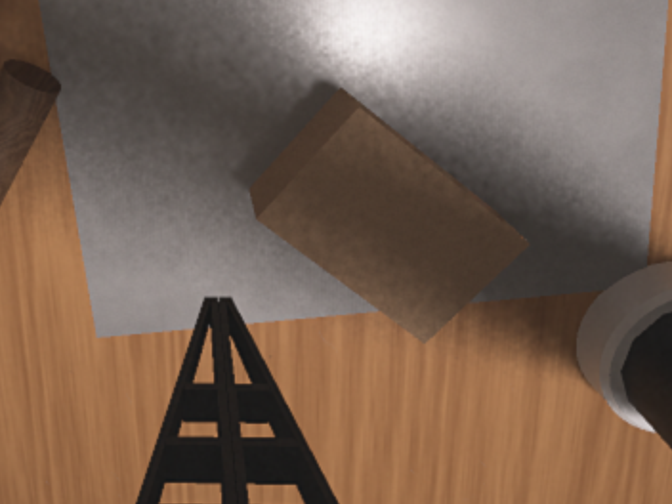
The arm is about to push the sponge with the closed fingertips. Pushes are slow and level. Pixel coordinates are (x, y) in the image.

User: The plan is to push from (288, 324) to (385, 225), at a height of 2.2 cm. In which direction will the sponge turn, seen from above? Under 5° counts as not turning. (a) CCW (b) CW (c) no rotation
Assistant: c
